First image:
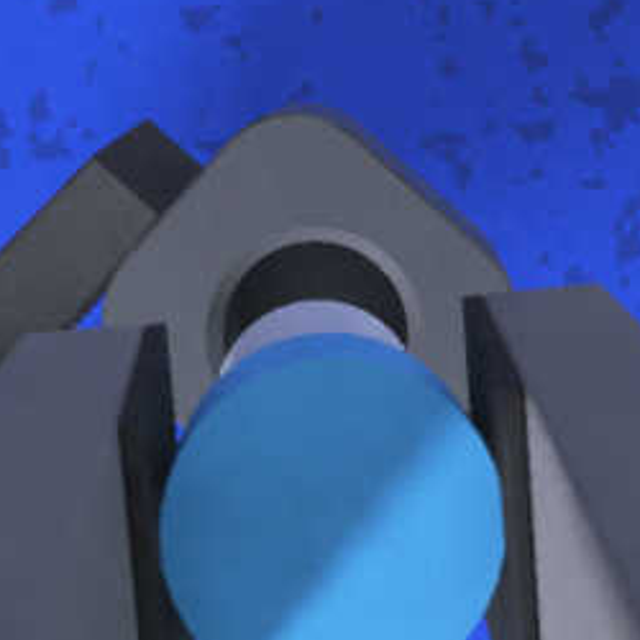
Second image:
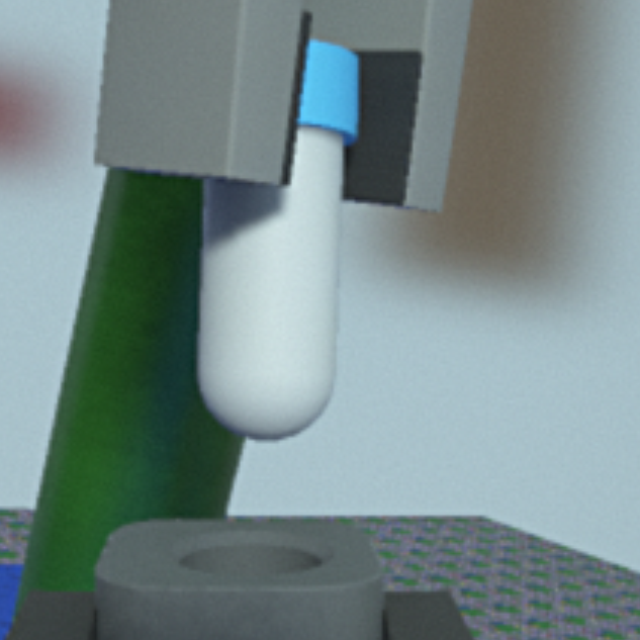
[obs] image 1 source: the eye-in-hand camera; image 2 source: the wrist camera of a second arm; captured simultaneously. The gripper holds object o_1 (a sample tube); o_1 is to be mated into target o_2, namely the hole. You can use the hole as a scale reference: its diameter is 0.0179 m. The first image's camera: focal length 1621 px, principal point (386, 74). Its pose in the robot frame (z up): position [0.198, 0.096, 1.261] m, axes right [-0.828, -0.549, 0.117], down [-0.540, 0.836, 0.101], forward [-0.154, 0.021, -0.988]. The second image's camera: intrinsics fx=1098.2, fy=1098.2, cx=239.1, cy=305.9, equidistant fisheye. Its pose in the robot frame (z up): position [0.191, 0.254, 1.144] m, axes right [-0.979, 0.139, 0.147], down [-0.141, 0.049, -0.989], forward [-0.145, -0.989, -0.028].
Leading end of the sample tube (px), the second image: (264, 439)
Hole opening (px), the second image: (250, 551)
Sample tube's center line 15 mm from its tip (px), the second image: (269, 316)
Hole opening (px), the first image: (314, 336)
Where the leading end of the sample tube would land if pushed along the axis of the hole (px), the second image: (264, 552)
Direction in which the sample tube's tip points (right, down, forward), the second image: [-0.04, 1.00, -0.02]
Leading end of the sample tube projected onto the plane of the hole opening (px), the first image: (323, 352)
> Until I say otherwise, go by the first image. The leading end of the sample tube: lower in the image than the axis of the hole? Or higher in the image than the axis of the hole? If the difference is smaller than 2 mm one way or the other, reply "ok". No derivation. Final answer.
ok
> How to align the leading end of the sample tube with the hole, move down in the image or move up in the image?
Up
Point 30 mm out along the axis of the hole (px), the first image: (294, 407)
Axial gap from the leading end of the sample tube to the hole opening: 14.2 mm
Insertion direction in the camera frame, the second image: [0.00, 1.00, 0.05]
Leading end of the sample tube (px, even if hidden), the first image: (315, 384)
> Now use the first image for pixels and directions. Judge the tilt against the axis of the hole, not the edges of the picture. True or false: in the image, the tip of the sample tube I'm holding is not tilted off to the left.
False
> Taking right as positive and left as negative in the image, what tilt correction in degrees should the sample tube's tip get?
4.2°
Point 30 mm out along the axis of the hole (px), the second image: (251, 309)
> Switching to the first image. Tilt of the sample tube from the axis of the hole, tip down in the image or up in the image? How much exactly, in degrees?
1.7° down
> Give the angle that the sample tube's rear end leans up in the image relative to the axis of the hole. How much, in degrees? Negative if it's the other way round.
+1.7
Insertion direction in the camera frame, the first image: [0.01, -0.02, 1.00]
